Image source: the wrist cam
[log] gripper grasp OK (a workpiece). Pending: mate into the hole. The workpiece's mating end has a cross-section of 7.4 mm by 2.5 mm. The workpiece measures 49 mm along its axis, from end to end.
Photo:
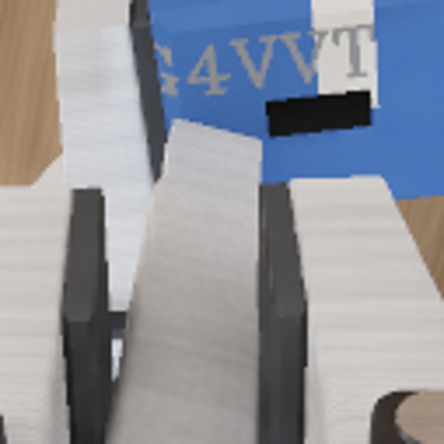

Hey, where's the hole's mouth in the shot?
(319, 113)
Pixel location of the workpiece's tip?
(214, 140)
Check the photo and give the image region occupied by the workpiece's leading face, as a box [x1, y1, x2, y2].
[166, 117, 262, 164]
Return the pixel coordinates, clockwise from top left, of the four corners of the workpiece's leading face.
(174, 117), (262, 139), (254, 164), (166, 142)
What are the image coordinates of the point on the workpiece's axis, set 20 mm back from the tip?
(197, 290)
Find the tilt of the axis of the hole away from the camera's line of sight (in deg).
31
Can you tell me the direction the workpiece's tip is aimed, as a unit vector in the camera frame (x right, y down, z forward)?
[0.12, -0.59, 0.80]
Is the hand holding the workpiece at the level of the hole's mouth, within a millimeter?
yes
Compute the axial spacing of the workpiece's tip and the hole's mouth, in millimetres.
0.6
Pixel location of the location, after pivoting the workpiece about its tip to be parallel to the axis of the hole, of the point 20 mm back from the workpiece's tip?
(223, 290)
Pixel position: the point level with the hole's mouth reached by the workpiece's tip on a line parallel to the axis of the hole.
(214, 136)
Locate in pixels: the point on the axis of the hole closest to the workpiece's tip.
(319, 117)
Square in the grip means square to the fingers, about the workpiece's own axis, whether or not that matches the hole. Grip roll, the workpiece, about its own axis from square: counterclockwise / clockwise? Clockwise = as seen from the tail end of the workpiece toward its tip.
clockwise
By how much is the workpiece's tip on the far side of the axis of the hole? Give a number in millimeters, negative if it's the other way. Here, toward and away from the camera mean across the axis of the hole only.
0.9
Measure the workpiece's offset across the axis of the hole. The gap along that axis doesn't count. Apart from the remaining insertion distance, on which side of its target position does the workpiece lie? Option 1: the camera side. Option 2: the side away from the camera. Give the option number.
2
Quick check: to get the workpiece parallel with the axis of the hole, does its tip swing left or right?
left
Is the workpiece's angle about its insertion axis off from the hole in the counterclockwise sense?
No.
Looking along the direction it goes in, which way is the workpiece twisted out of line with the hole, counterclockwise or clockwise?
It's twisted 21° clockwise out of line.
